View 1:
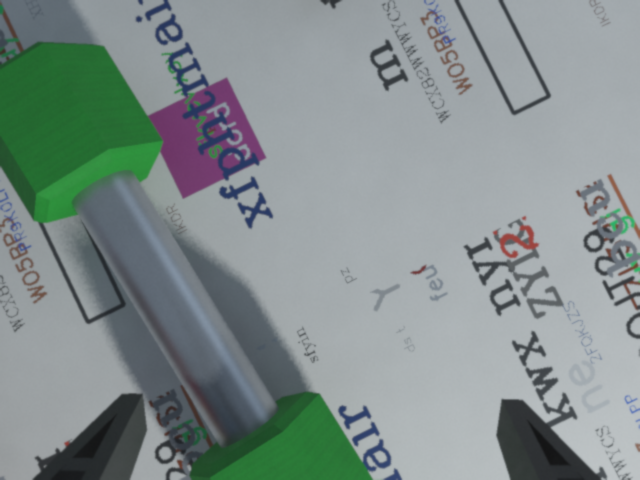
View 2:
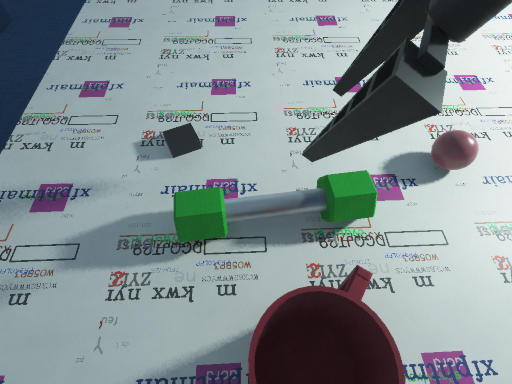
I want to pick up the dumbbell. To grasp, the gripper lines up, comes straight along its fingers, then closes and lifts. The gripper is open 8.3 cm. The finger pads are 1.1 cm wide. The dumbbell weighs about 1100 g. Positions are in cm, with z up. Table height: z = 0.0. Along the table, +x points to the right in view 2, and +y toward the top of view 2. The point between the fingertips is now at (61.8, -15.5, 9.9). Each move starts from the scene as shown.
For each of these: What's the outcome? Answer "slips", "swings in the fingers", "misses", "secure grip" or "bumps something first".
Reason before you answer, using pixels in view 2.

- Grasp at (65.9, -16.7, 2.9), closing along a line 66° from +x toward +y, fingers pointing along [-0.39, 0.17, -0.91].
Open fingertips: (339, 211) and (359, 152)
Their height above the table: 2.9 cm
Way in: a finger hits the dumbbell at (340, 206).
Answer: bumps something first

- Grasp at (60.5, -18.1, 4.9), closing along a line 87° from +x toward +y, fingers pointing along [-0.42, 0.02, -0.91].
Open fingertips: (304, 217) and (301, 147)
Their height above the table: 4.9 cm
Way in: clear.
Between the pads: nothing. They close 1.3 cm short of it.
Answer: misses
